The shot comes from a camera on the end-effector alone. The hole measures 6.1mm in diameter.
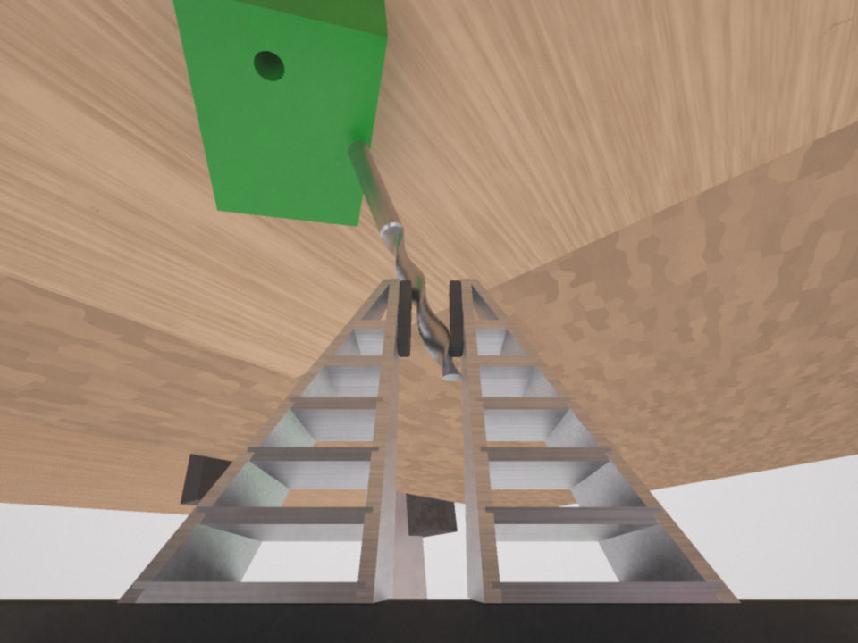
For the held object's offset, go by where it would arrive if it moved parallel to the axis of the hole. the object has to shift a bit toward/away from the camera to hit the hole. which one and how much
toward, 13.7 mm
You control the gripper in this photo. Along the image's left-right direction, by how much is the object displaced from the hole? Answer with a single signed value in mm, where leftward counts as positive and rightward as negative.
-20.2 mm
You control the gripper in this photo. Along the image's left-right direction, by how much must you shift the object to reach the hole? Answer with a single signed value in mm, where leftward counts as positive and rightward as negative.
+20.2 mm
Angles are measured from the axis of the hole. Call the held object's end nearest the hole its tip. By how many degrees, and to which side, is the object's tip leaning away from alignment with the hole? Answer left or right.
14.3 degrees, left
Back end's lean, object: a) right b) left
a
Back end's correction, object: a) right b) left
b
